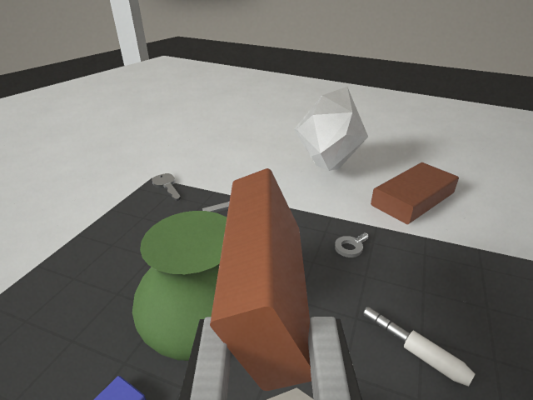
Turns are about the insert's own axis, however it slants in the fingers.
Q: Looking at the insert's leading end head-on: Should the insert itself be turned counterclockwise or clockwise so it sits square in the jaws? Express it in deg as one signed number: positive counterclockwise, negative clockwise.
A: 23
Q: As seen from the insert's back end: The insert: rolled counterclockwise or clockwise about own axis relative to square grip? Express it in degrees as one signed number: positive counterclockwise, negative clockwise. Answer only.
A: 23
